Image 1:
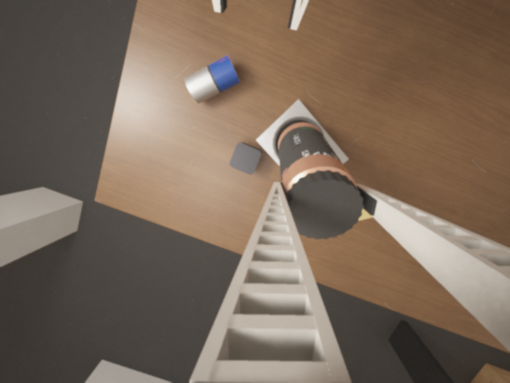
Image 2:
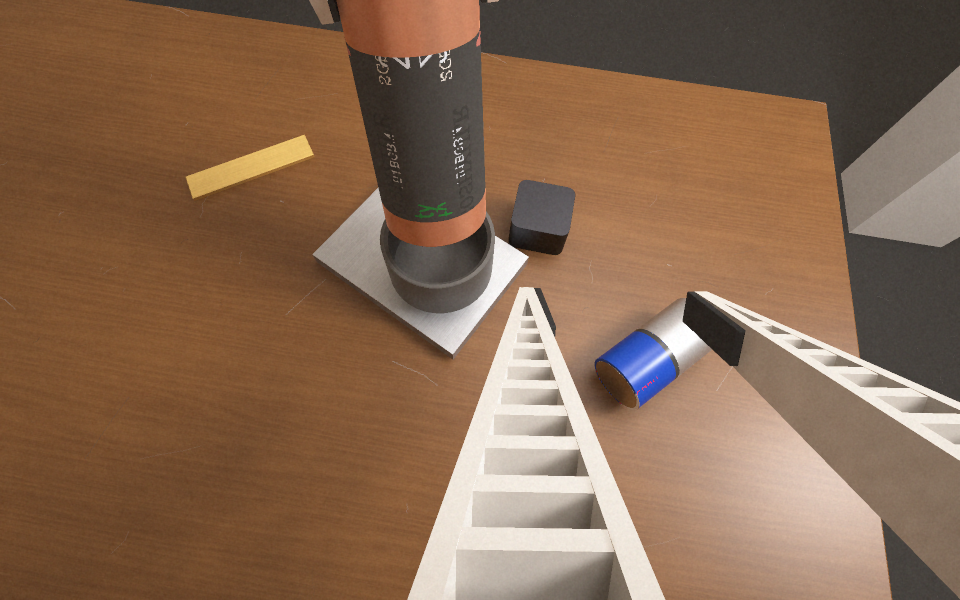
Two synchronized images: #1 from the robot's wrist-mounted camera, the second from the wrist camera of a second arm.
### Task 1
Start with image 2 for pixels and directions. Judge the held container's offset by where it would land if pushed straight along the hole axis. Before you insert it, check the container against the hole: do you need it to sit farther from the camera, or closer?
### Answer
Closer

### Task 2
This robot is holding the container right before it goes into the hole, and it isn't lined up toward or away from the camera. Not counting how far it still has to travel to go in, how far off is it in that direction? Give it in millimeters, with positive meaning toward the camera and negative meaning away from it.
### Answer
-1 mm

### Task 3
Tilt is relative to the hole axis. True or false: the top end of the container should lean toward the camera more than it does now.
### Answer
True

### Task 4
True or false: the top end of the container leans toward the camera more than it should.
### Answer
False
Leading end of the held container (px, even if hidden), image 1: (300, 144)
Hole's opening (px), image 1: (298, 143)
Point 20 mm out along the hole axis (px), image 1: (301, 143)
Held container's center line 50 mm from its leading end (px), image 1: (307, 163)
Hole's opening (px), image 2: (437, 235)
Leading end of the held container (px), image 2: (436, 216)
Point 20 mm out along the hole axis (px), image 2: (435, 215)
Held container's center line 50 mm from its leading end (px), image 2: (424, 123)
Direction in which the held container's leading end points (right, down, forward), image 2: [0.04, 0.67, 0.74]
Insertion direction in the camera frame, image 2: [-0.02, 0.39, 0.92]
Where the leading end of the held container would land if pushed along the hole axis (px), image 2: (438, 233)
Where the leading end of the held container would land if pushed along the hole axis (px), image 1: (298, 144)

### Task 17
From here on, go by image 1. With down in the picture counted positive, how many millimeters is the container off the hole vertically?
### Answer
1 mm

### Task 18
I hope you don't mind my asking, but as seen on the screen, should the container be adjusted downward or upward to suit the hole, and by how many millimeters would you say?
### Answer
Upward, 1 mm
